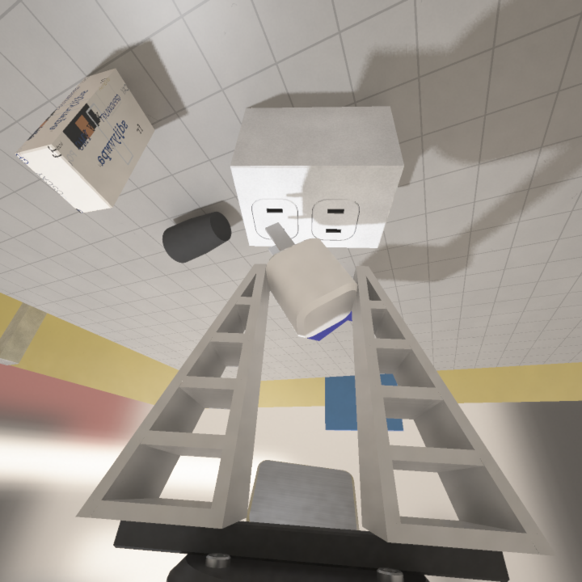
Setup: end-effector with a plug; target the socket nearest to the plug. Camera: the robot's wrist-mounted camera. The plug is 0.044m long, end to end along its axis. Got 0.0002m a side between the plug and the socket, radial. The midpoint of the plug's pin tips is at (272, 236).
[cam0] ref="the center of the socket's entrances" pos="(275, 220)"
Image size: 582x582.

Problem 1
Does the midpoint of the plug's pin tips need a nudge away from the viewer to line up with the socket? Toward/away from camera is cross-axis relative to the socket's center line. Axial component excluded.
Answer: yes

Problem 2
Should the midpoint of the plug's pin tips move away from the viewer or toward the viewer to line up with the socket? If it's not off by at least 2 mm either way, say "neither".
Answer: away

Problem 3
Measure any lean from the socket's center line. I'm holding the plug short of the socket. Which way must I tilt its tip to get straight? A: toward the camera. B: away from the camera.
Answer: A

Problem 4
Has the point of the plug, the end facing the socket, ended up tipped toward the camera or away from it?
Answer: Away from it

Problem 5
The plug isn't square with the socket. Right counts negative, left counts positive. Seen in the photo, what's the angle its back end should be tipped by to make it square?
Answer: 32°

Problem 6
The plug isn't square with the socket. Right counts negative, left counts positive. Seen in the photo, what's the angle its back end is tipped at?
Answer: -32°
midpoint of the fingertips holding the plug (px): (310, 277)
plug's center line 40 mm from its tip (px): (322, 305)
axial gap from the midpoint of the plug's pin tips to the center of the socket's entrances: 16.0 mm
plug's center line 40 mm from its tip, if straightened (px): (262, 319)
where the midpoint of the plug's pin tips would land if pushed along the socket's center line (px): (276, 210)
